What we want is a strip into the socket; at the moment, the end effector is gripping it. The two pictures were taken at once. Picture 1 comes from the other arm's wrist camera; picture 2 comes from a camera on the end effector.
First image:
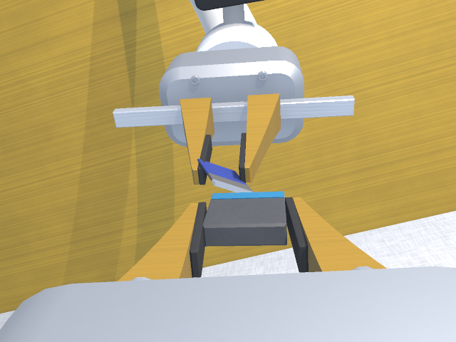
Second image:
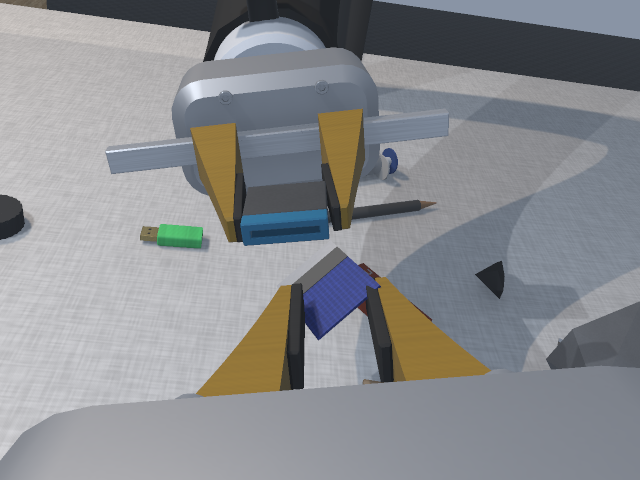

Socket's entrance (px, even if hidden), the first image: (248, 201)
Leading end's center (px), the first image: (236, 191)
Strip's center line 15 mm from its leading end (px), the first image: (224, 175)
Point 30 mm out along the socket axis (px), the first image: (252, 171)
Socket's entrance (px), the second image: (285, 232)
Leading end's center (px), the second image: (304, 264)
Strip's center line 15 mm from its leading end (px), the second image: (328, 290)
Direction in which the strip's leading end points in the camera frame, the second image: [-0.37, -0.36, 0.86]
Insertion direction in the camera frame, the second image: [0.00, -0.49, 0.87]
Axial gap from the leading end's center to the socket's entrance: 13.8 mm
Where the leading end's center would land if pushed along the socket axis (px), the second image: (304, 236)
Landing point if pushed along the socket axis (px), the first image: (233, 206)

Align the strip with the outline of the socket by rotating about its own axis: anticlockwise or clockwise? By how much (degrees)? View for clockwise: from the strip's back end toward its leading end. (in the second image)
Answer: 28° clockwise

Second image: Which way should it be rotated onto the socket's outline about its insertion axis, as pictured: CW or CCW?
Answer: CW

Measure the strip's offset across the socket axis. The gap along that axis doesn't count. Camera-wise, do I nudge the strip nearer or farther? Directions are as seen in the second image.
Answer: nearer

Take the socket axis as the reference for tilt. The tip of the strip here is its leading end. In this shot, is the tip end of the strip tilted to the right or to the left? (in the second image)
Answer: It's tilted to the left.

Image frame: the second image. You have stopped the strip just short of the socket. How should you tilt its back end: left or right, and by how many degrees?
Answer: Left, 21°

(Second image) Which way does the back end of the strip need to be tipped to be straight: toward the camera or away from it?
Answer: The back end needs to be tipped away from the camera.

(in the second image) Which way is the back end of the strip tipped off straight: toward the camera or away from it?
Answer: The back end is tipped toward the camera.

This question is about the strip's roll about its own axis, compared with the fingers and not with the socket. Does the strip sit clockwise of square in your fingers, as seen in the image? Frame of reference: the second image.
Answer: No

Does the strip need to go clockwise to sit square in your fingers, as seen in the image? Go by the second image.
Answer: Yes
